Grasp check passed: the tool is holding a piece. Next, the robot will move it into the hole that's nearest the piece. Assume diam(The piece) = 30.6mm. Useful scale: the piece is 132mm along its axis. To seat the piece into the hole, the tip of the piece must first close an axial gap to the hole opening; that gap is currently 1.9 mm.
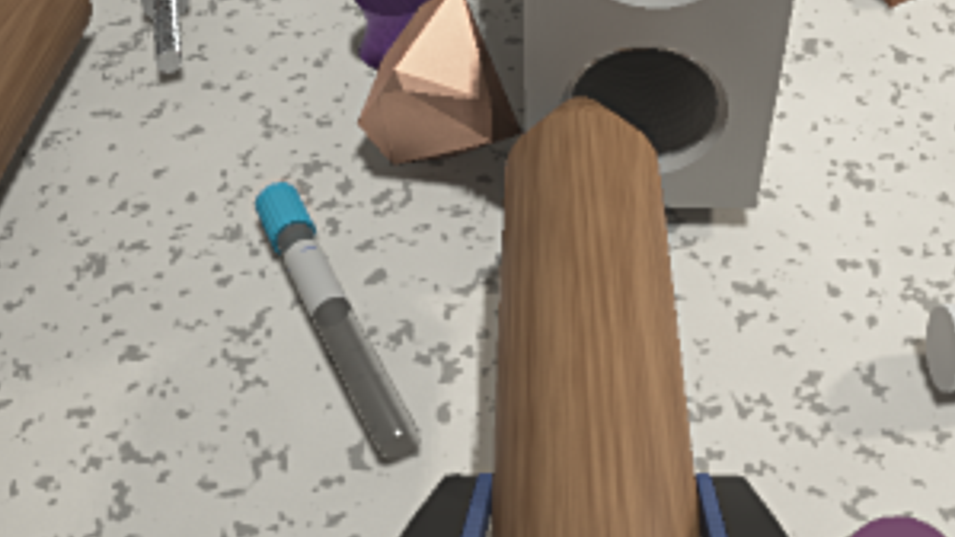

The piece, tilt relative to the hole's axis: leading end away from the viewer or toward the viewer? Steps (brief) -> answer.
Leading end at (580,119)
50 mm back along its center line: (586,290)
If it were straight, that would be at (578,300)
The difference has a component of 9.8 px toward the viewer
At about 3.69 px/mm, that's 9.8 / 3.69 = 2.7 mm
Its back end leans asin(2.7 / 50) = 3° that way, so its leading end points away from the viewer
Answer: Away

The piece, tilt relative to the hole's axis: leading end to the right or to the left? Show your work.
Leading end at (580,119)
50 mm back along its center line: (586,290)
If it were straight, that would be at (578,300)
The difference has a component of 8.8 px to the right
At about 5.66 px/mm, that's 8.8 / 5.66 = 1.6 mm
Its back end leans asin(1.6 / 50) = 2° that way, so its leading end points to the left
Answer: Left

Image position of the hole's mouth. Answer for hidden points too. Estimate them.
(644,113)

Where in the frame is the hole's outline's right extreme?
(718,112)

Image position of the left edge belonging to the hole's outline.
(569,115)

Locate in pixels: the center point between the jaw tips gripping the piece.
(594,488)

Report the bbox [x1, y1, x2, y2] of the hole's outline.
[569, 53, 718, 168]

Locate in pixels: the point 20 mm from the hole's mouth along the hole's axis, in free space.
(647,178)

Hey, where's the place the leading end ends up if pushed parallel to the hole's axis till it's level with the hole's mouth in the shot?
(580,113)

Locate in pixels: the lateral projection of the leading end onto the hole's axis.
(644,119)

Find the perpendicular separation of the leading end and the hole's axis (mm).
13.5 mm

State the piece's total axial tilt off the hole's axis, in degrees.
4 deg
